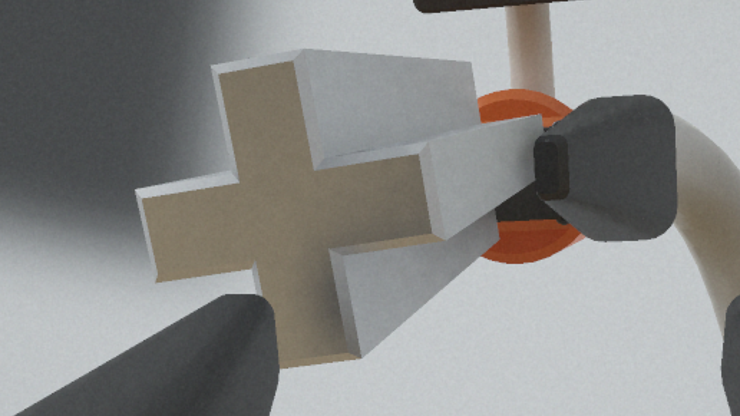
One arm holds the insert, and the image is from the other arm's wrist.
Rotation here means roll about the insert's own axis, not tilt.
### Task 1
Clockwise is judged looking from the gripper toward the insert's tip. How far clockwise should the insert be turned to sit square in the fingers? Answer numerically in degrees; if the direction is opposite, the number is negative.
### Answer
-5
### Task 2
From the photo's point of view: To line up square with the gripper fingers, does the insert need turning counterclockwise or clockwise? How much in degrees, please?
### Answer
5° clockwise
